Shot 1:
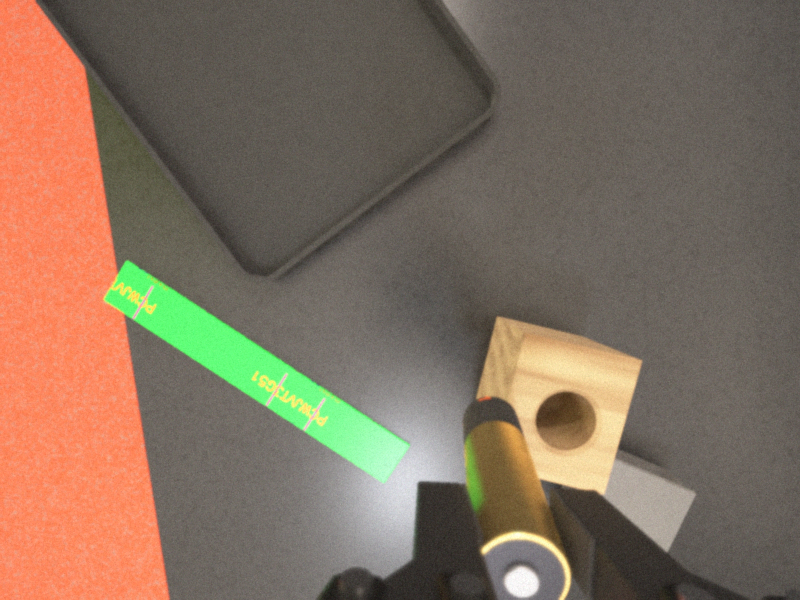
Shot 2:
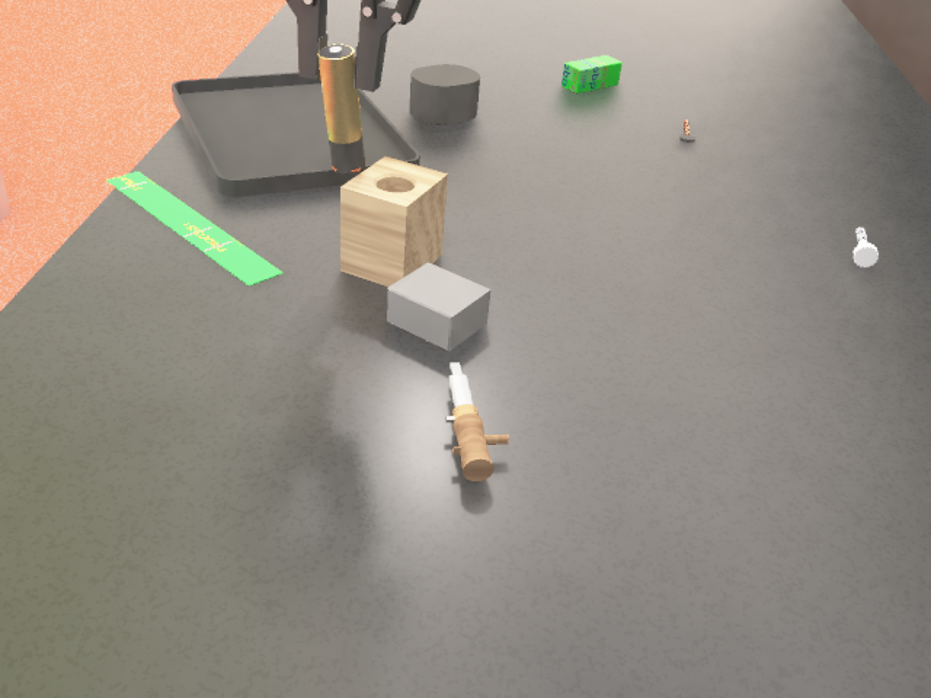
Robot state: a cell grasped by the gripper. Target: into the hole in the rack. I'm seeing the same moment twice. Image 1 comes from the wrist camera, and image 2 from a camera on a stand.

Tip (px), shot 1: (490, 421)
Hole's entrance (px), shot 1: (567, 422)
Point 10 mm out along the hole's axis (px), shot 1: (578, 433)
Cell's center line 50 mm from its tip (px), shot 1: (510, 523)
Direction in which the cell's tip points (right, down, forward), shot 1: [0.11, -0.18, 0.98]
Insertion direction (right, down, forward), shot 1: [0.04, -0.07, 1.00]
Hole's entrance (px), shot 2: (395, 182)
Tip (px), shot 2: (348, 166)
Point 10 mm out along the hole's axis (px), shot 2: (396, 165)
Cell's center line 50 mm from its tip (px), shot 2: (339, 79)
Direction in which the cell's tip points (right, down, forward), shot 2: [0.02, 0.76, 0.65]
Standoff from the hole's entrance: 4.3 mm
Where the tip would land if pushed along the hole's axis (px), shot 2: (348, 173)
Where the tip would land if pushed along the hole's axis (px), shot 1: (488, 417)
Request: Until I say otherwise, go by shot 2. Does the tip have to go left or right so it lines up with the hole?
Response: Right
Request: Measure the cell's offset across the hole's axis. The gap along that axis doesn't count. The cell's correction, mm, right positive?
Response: 25.5 mm
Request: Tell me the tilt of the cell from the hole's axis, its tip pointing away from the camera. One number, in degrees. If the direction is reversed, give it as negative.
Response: 5
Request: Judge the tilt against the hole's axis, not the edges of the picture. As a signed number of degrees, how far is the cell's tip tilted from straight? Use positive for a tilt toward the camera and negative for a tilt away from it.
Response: -5°
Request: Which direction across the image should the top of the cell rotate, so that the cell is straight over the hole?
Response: Right
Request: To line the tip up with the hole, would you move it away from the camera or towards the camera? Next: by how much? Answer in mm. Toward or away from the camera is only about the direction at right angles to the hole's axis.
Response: Towards, 9.1 mm
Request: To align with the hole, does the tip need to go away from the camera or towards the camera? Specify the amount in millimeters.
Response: Towards, 9.1 mm
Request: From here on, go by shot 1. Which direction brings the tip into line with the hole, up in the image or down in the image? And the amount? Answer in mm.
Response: Down, 1.6 mm
